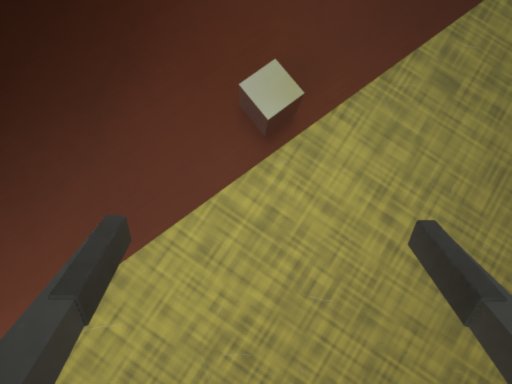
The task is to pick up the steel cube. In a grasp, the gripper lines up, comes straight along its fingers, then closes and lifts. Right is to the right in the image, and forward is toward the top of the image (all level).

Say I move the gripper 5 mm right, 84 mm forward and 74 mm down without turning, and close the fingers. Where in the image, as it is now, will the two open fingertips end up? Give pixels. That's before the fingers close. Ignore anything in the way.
[191, 97] and [343, 102]

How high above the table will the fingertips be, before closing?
12 mm

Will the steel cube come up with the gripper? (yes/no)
yes

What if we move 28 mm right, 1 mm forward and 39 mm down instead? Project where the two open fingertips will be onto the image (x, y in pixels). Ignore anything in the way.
[222, 230] and [423, 233]

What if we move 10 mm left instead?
[97, 228] and [381, 232]

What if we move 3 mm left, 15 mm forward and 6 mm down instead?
[130, 186] and [392, 191]
